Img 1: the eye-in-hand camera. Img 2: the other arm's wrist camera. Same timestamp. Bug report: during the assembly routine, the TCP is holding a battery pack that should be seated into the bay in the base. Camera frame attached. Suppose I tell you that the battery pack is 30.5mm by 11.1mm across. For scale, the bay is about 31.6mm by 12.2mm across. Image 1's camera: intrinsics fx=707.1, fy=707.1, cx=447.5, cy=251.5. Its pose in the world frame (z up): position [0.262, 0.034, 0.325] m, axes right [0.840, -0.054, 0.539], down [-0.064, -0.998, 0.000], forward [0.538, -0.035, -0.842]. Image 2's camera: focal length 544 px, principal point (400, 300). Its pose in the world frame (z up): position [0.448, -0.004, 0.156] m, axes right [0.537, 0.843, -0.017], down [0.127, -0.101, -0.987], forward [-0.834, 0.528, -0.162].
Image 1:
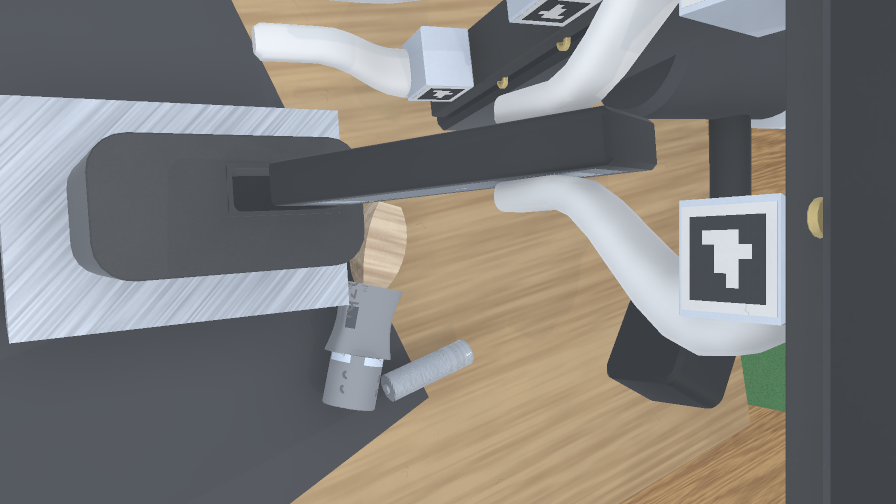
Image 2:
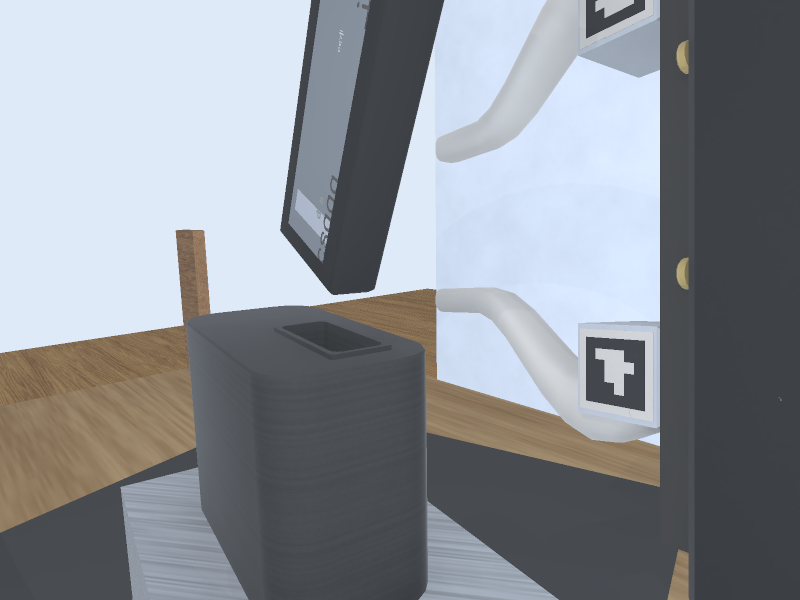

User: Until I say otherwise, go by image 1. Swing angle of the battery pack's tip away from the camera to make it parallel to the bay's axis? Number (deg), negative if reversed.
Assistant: 24
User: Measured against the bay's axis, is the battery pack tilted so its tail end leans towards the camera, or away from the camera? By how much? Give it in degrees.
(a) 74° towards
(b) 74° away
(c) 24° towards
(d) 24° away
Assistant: d
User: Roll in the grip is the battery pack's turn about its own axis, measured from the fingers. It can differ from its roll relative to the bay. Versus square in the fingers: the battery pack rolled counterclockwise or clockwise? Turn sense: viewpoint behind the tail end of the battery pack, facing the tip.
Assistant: counterclockwise
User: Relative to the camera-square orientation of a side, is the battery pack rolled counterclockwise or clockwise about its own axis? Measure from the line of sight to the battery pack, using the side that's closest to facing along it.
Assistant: clockwise
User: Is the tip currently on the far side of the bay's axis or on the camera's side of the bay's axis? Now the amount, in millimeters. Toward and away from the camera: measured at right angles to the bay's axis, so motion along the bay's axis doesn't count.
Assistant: camera's side, 0.1 mm
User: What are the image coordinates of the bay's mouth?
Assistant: (287, 189)
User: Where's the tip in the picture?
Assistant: (309, 185)
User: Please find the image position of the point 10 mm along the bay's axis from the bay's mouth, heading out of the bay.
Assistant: (300, 186)
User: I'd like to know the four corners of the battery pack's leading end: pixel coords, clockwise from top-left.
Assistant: (268, 166), (343, 170), (346, 201), (271, 202)
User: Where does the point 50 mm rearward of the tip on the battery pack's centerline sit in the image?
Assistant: (469, 162)
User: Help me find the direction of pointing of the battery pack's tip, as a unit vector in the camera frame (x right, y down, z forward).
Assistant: [-0.84, 0.05, 0.54]
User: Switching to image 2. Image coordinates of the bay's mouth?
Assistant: (328, 334)
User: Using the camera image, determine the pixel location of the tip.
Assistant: (324, 261)
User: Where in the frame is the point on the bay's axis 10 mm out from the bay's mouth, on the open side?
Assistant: (326, 292)
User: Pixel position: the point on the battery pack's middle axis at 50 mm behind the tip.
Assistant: (368, 21)
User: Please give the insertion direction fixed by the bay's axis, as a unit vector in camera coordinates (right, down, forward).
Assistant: [0.02, 0.99, 0.16]
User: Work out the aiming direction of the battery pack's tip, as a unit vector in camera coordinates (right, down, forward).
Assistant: [-0.23, 0.85, 0.48]
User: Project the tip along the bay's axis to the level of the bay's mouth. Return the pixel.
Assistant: (327, 334)
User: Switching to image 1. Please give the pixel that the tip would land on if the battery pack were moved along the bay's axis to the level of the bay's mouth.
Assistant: (287, 190)
